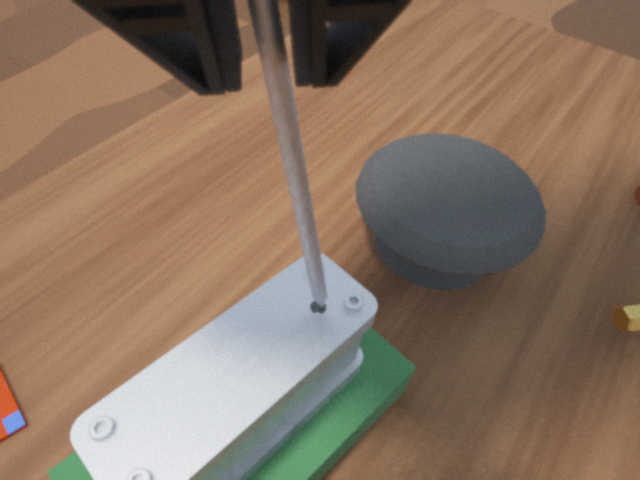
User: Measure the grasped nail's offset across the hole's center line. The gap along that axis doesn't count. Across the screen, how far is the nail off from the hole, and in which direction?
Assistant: 0.8 mm to the right
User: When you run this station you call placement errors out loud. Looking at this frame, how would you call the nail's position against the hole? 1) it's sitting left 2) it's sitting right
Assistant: 2
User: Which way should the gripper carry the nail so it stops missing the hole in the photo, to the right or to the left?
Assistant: It should carry it to the left.
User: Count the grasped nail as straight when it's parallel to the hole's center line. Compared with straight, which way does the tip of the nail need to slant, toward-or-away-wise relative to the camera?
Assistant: Toward the camera
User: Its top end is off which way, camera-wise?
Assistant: Toward the camera.
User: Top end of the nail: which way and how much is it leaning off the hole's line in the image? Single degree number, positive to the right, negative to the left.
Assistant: -8°
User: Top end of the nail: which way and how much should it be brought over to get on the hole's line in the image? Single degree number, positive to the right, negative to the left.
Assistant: 8°
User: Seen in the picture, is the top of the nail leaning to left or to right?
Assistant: left
